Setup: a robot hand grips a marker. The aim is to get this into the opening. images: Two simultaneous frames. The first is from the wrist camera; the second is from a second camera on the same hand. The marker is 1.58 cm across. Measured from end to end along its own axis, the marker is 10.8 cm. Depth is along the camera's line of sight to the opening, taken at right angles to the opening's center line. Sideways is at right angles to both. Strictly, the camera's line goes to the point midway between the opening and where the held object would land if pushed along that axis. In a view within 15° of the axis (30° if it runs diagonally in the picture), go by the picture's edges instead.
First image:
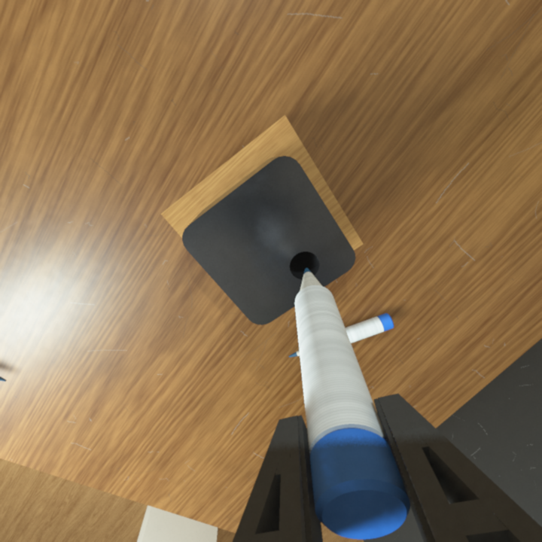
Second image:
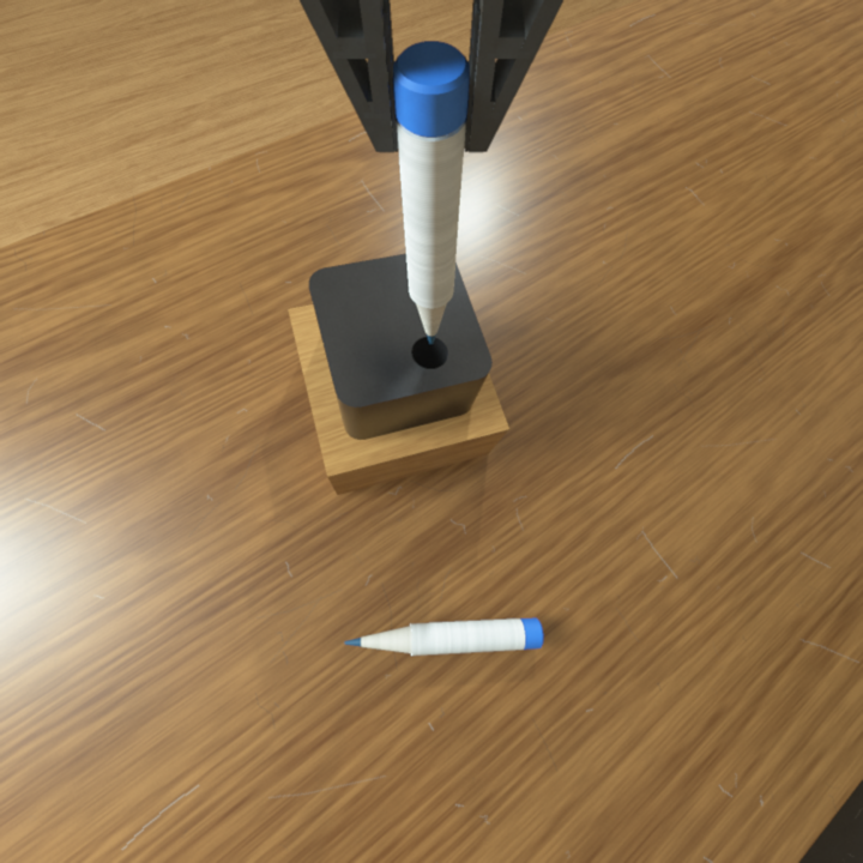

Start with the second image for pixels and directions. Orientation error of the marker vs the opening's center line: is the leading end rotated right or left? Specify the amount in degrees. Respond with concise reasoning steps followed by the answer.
Leading end at (431,342)
50 mm back along its center line: (431,261)
If it were straight, that would be at (447,264)
The difference has a component of 16.1 px left
At about 3.09 px/mm, that's 16.1 / 3.09 = 5.2 mm
Its tail end leans asin(5.2 / 50) = 6° that way, so its leading end points right
Final answer: 6 degrees right

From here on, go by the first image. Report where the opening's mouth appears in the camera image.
(304,265)

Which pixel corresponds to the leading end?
(306,269)

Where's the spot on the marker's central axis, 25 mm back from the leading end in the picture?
(311,290)

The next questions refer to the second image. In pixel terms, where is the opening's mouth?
(429,352)

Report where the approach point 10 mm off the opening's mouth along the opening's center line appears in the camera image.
(432,341)

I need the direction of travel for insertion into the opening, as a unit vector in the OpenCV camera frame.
[-0.10, 0.32, 0.94]

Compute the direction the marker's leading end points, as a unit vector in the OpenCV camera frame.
[0.00, 0.34, 0.94]

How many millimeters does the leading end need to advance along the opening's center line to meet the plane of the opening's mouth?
7.6 mm

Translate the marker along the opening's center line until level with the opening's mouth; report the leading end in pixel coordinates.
(429,350)

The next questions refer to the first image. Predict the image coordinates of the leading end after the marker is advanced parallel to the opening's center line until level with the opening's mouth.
(304,264)
